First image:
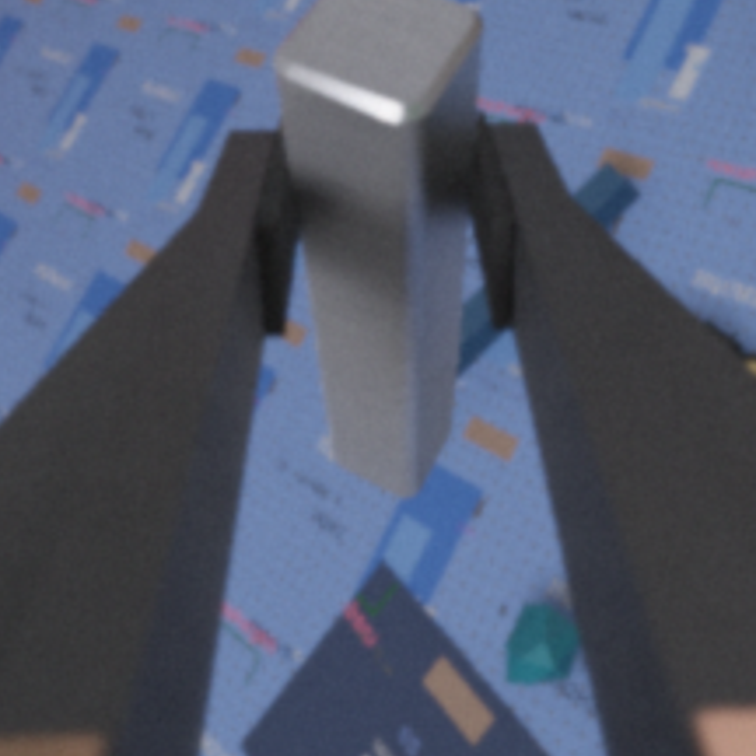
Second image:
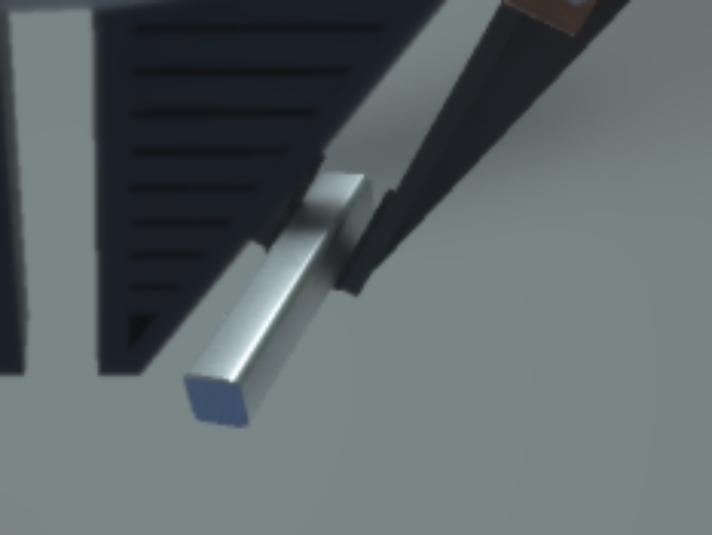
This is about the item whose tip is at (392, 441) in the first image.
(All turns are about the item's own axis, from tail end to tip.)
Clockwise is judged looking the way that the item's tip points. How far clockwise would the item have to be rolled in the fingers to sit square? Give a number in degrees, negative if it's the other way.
-30

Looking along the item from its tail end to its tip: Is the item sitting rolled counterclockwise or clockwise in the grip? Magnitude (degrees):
Clockwise, 30°

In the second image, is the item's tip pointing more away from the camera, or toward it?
Toward
